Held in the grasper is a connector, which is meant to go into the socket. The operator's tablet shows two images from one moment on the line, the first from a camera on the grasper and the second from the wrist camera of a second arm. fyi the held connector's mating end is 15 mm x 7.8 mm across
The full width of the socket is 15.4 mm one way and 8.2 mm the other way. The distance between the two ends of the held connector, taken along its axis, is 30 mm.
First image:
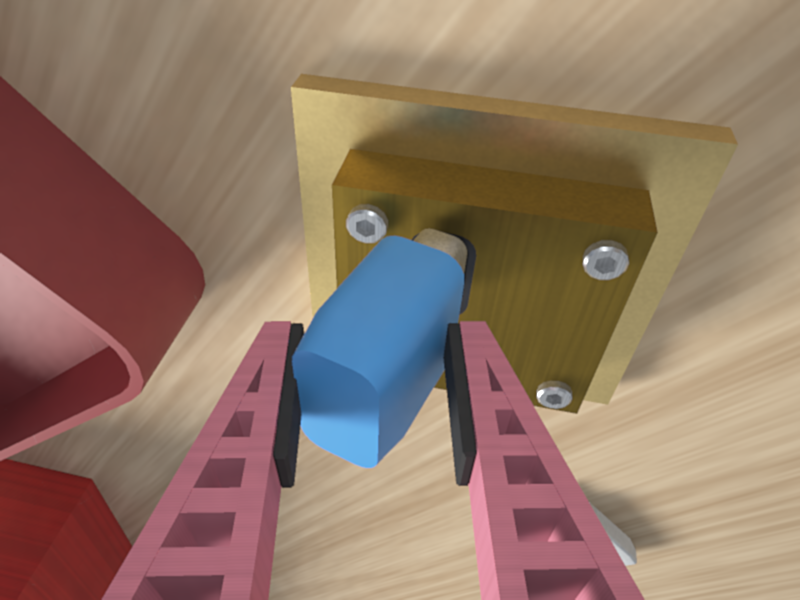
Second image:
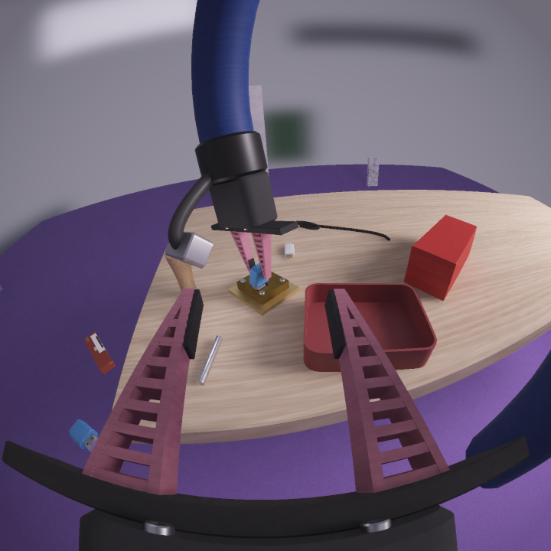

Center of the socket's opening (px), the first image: (439, 276)
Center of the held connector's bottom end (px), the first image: (439, 271)
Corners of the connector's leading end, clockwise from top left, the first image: (419, 223), (469, 240), (457, 315), (414, 299)
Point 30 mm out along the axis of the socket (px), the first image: (404, 436)
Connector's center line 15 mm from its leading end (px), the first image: (394, 334)
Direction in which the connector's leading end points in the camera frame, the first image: [0.46, -0.59, 0.66]
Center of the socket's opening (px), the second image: (261, 285)
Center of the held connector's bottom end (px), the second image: (258, 285)
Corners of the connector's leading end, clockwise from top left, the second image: (251, 286), (261, 280), (265, 284), (255, 290)
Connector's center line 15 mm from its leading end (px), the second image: (259, 276)
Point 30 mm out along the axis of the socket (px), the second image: (258, 264)
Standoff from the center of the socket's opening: 2 mm
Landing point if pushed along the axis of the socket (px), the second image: (258, 287)
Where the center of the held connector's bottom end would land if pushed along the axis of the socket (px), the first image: (442, 261)
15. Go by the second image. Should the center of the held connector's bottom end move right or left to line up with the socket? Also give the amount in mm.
Right, 3 mm
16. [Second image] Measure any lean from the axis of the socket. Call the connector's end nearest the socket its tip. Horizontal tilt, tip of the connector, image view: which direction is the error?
Left
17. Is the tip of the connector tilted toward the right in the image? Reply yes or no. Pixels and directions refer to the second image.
no
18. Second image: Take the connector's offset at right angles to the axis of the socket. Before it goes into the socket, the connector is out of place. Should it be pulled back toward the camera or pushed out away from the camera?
Pushed out
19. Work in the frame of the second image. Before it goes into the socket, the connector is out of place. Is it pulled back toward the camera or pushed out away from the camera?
Pulled back
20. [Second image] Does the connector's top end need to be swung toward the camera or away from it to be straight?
The top end needs to be swung away from the camera.
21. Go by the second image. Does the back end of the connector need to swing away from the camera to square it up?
Yes
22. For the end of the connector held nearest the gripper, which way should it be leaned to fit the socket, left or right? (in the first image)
right
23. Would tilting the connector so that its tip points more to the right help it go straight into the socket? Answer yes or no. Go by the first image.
no
